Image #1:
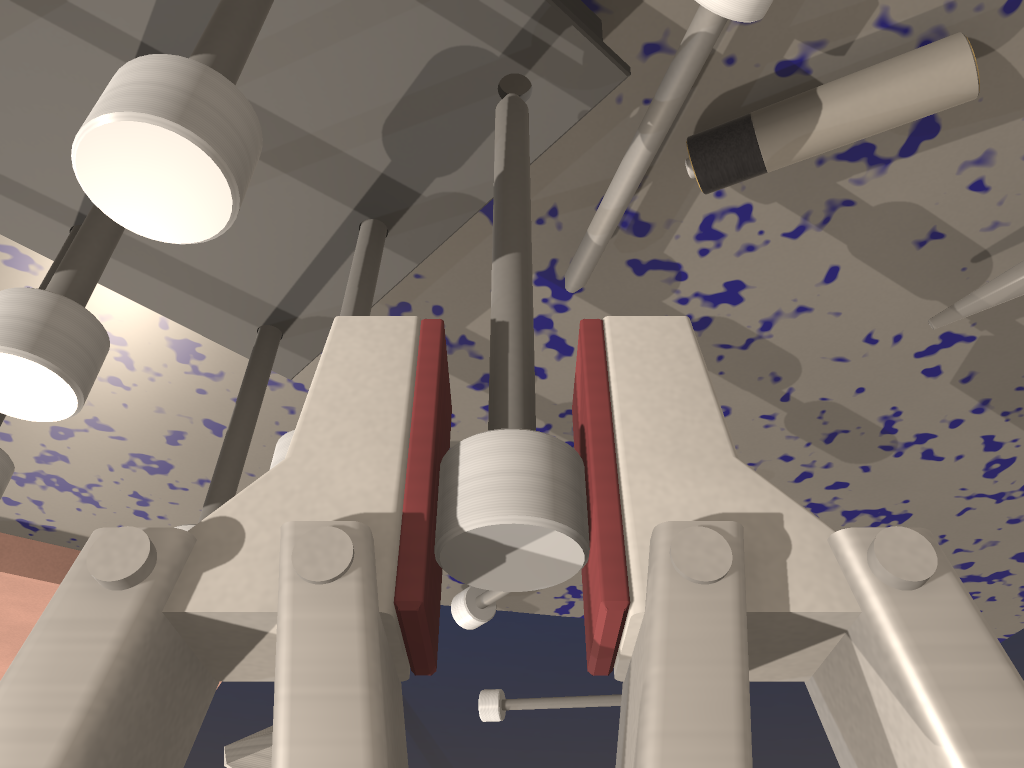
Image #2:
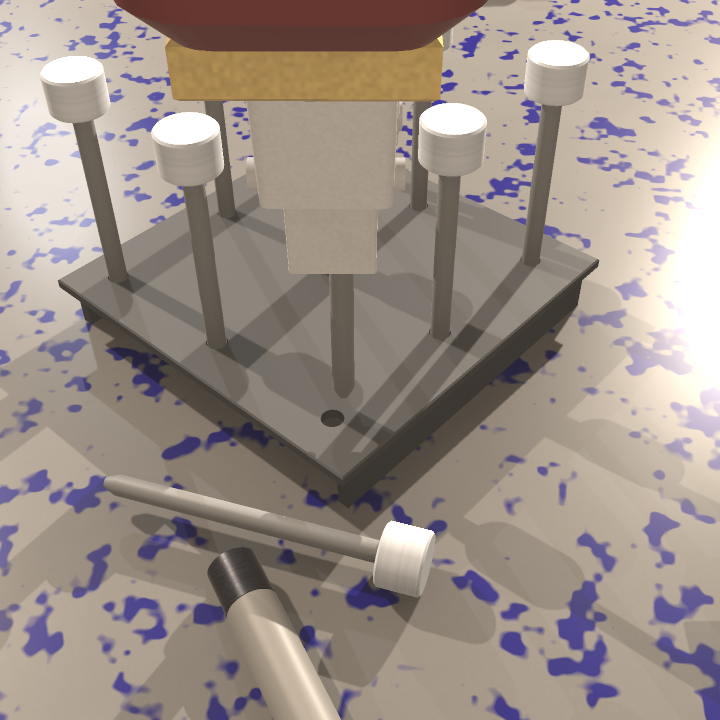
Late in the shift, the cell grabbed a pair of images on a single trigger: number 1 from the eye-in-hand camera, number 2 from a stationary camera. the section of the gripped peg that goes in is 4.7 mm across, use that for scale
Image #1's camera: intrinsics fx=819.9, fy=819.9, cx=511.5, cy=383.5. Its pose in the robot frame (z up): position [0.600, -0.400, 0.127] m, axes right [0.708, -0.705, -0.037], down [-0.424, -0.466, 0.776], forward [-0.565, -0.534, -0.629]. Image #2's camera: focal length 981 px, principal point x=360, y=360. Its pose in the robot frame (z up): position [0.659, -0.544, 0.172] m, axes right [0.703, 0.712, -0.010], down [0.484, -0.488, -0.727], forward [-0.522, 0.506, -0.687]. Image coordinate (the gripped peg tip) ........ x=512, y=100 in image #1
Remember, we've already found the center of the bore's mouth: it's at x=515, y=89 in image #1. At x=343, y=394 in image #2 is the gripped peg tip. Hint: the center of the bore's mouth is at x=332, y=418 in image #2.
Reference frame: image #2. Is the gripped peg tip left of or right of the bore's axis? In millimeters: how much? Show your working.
Tip at x=343, y=394, bore at x=332, y=418
Gap along the axis ≈ 7.3 mm
Pushed straight in, it lands at x=344, y=417
Its miss has a component of 11.8 px right
Scale that way ≈ 4.57 px/mm
Offset = 11.8 / 4.57 = 2.6 mm
Answer: right, 2.6 mm
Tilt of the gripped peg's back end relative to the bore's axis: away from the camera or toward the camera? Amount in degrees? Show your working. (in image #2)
Tip at x=343, y=394
30 mm back along its center line: x=341, y=288
If it were straight, that would be at x=340, y=285
The difference has a component of 3.7 px toward the camera
At about 3.29 px/mm, that's 3.7 / 3.29 = 1.1 mm
Its back end leans asin(1.1 / 30) = 2° that way, so its tip points away from the camera
Answer: toward, 2 degrees
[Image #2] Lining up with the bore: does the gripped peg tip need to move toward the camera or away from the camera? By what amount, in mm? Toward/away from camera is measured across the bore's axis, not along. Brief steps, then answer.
Image #2: tip at x=343, y=394, bore at x=332, y=418
Image #1: tip at x=512, y=100, bore at x=515, y=89
Let g be the gap along the axis, d the offset away from image #2's camera, and s the offset to the right in image #2
s ≈ 2.6 mm
In image #2 it looks 5.0 mm out along the axis: 0.69 g + 0.73 d - 0.01 s = 5.0
In image #1 it looks -0.3 mm across the axis (right is positive): -0.99 d - 0.1 s = -0.3
Solving: g = 7.2 mm, d = 0.0 mm
Answer: 0.0 mm
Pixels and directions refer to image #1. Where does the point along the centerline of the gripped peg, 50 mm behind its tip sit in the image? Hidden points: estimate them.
x=512, y=367
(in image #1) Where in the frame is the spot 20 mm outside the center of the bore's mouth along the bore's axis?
x=509, y=170
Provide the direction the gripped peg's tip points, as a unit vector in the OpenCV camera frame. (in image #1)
[0.00, -0.77, 0.64]
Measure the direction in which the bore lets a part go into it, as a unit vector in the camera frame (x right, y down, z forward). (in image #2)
[0.01, 0.73, 0.69]
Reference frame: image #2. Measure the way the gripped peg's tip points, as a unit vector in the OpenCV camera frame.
[0.00, 0.70, 0.71]
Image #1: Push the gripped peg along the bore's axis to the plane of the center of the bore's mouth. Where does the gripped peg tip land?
x=513, y=73
